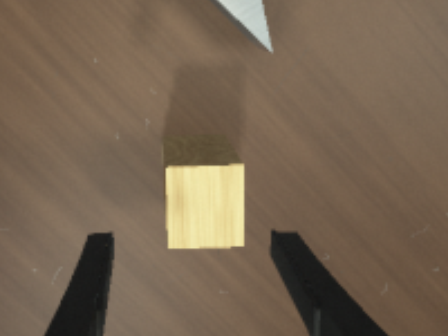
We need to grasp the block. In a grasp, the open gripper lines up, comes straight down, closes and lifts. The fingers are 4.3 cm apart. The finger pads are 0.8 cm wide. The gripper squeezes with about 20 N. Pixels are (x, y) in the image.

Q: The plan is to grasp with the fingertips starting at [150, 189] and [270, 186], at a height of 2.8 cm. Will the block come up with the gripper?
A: Yes
